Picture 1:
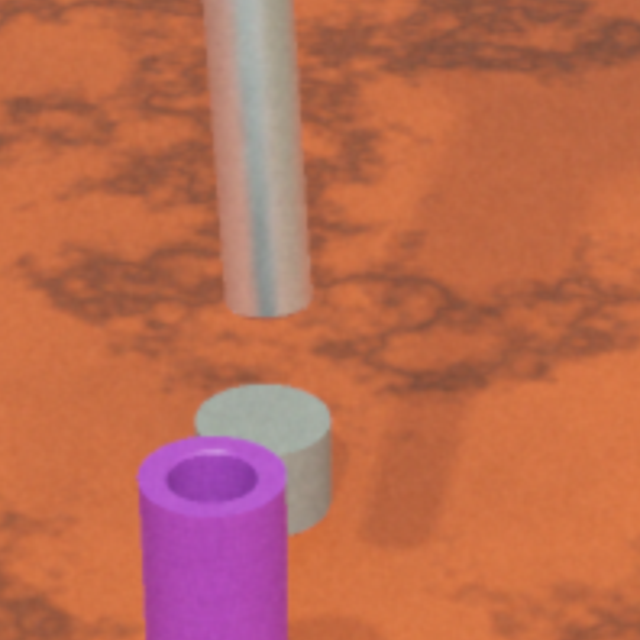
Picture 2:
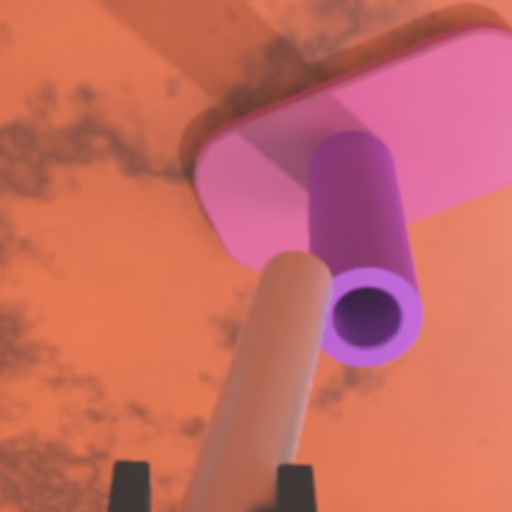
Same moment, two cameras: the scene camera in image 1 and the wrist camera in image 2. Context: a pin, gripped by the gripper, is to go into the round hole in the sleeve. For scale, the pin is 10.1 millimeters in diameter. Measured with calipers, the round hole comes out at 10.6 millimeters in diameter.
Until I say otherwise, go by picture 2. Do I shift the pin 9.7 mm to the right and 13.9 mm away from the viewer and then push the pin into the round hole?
No. Swing the pin's back end 7° to the right, pivoting on its leading end. Then make that move, and push it straight in.
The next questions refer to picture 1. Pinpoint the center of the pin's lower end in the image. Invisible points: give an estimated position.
[269, 306]
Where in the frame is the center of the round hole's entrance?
[212, 475]
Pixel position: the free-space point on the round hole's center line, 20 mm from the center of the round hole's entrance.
[207, 325]
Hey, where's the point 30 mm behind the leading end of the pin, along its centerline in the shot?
[252, 58]
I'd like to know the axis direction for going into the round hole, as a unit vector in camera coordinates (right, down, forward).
[0.00, 0.80, 0.60]
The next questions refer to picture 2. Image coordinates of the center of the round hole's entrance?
[366, 318]
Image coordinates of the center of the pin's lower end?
[296, 281]
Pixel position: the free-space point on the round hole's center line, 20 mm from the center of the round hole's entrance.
[373, 388]
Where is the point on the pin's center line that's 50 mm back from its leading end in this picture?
[233, 503]
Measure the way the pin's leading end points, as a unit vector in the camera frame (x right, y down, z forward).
[0.17, -0.56, 0.81]
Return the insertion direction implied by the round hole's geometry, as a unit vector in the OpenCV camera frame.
[0.04, -0.57, 0.82]
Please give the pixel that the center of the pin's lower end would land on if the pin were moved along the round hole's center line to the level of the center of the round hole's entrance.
[297, 239]
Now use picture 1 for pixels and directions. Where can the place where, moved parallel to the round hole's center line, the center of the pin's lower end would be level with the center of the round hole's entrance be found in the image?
[270, 404]
